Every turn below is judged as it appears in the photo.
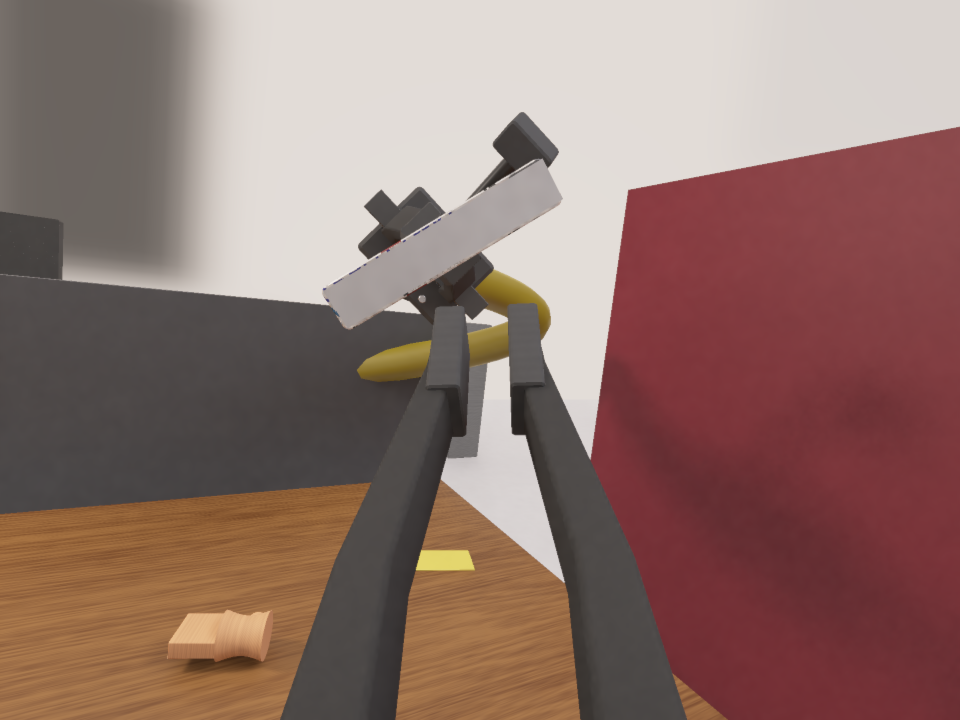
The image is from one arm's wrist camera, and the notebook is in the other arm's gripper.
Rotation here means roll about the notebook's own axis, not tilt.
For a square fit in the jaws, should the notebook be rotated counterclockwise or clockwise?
counterclockwise
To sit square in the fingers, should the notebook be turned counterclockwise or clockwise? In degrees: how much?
counterclockwise, 12.9°
